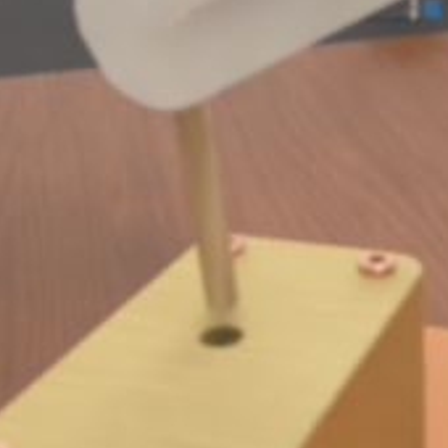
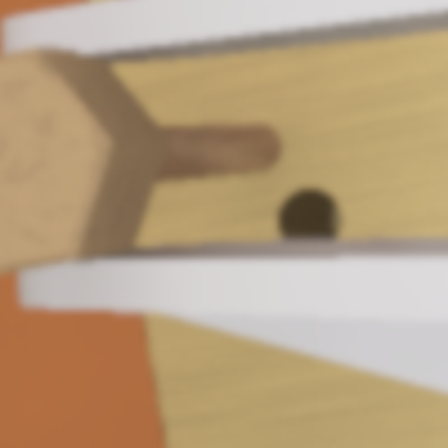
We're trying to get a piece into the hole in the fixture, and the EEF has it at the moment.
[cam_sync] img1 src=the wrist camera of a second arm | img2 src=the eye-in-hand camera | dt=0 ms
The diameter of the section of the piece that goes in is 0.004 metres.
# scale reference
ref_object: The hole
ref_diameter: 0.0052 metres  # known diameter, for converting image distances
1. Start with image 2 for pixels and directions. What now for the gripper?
Tilt the piece's rear end 2° right and 3° toward the top of the picture, pivoting on its tip. Move the piece 4.0 mm right and 5.8 mm toward the bottom of the picture. Then slide it straight in.
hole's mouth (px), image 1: (221, 336)
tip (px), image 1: (222, 302)
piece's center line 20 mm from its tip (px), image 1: (197, 144)
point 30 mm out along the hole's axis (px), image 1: (196, 78)
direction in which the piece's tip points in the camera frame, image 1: [0.11, 0.90, 0.41]
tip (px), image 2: (257, 147)
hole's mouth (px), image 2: (309, 220)
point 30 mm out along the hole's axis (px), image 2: (207, 222)
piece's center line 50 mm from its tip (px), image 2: (17, 163)
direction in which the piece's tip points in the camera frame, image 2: [0.46, -0.03, 0.89]
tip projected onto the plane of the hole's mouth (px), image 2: (259, 147)
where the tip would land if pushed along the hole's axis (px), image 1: (223, 307)
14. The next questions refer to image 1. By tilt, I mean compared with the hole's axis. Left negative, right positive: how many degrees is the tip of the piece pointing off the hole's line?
3°
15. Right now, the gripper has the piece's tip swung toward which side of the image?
Right
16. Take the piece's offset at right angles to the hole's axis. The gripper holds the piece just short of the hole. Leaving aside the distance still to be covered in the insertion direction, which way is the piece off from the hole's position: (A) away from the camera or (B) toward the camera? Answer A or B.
A
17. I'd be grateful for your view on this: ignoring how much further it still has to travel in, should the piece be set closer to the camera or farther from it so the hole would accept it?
closer
